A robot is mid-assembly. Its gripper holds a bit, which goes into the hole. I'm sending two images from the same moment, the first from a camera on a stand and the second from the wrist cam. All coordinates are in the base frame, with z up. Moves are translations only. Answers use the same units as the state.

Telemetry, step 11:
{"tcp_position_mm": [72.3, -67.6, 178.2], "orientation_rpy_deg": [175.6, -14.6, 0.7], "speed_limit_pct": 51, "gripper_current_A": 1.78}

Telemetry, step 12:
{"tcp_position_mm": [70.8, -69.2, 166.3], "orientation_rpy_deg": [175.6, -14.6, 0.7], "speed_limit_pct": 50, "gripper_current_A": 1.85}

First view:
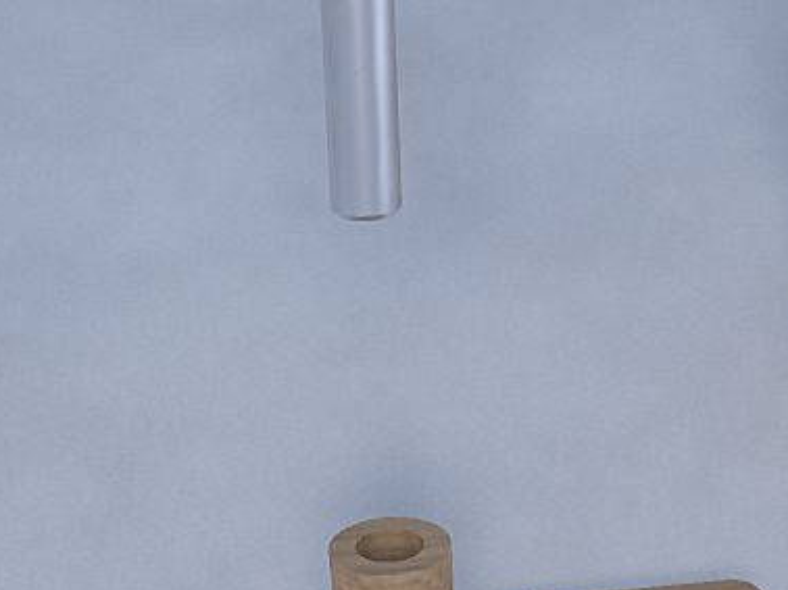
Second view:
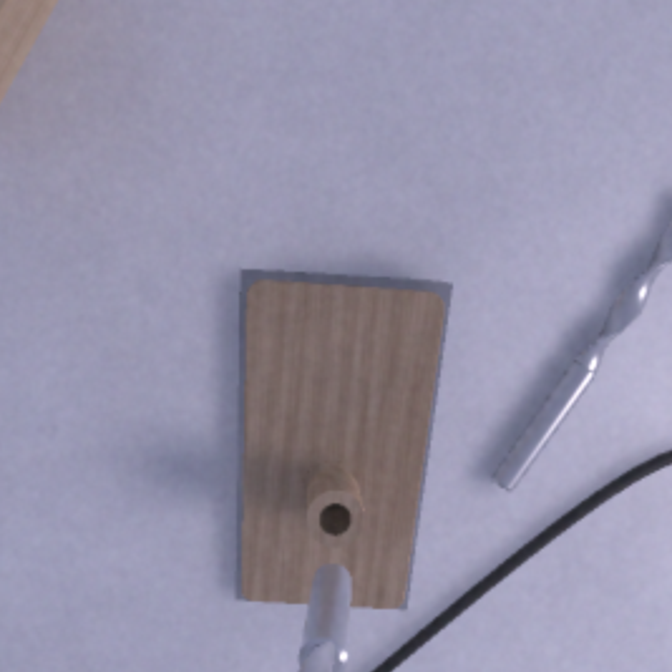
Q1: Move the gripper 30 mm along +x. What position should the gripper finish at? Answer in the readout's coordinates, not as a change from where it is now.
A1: [100.8, -69.2, 166.3]
